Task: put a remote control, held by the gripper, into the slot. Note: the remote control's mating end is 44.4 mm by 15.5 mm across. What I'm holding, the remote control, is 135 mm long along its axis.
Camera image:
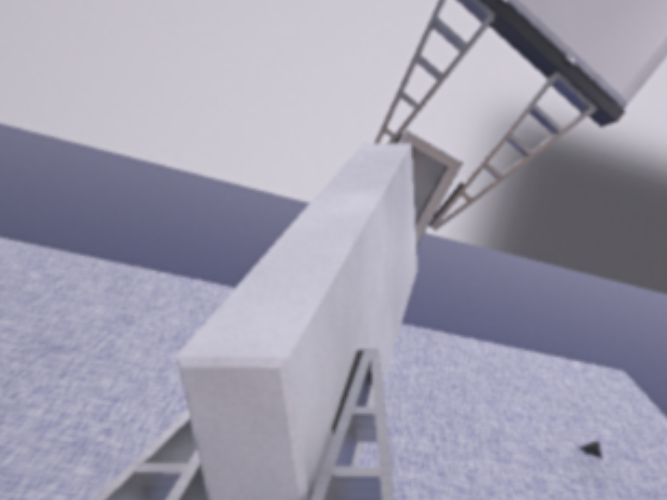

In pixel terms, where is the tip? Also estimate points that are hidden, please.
(391, 208)
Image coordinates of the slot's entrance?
(401, 208)
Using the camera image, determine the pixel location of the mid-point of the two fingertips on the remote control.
(318, 356)
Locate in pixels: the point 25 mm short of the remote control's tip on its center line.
(378, 234)
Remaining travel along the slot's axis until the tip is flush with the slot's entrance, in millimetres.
Hard to tell from nearly end-on: roughly 11 to 38 mm. A side view would help.
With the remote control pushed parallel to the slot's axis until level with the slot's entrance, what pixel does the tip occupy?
(395, 202)
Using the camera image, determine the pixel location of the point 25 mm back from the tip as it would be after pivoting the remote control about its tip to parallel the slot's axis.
(387, 215)
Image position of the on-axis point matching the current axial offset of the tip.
(397, 215)
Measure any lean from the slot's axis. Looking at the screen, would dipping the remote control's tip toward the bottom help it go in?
Yes
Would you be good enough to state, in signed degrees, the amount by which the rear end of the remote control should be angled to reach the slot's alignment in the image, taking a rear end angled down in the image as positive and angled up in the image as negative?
-13.3°
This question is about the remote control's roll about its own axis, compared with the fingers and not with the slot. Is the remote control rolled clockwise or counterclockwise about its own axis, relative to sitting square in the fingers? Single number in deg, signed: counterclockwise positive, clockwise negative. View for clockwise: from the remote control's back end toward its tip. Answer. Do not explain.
0.0
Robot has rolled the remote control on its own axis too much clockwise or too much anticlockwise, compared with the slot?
anticlockwise
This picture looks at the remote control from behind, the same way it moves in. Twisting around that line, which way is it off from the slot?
Counterclockwise.
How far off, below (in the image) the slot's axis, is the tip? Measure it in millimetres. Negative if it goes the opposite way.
-2
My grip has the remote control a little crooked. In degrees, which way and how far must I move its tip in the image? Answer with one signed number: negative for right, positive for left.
6.3°
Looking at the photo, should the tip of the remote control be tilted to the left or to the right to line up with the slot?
To the left.
